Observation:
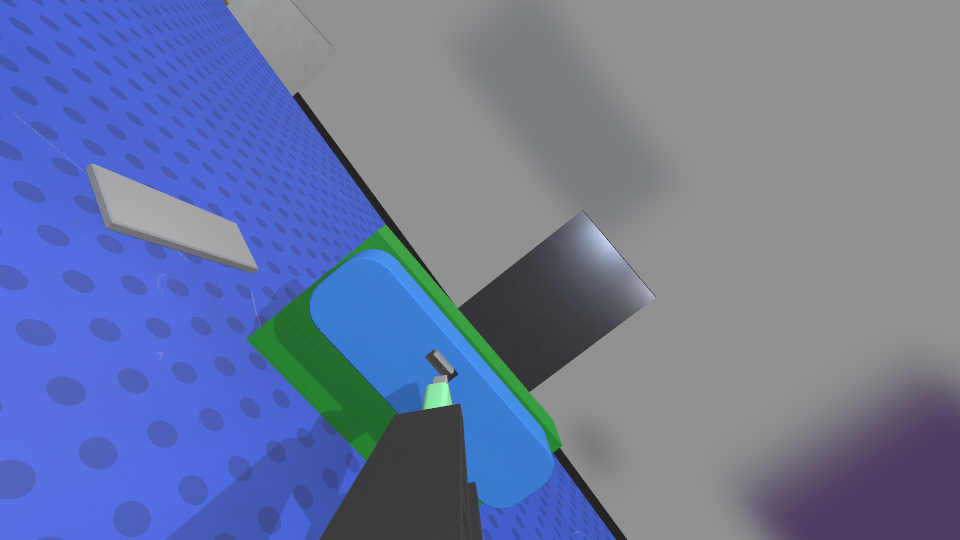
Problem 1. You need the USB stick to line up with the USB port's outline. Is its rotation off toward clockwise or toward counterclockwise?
It's off toward clockwise.
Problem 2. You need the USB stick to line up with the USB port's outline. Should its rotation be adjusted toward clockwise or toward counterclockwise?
It should be adjusted toward counterclockwise.
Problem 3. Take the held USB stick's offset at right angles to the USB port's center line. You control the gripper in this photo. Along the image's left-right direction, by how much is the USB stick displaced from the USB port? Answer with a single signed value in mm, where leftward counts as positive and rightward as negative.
-1 mm
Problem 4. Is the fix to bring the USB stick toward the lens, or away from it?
Toward the lens, 5 mm.
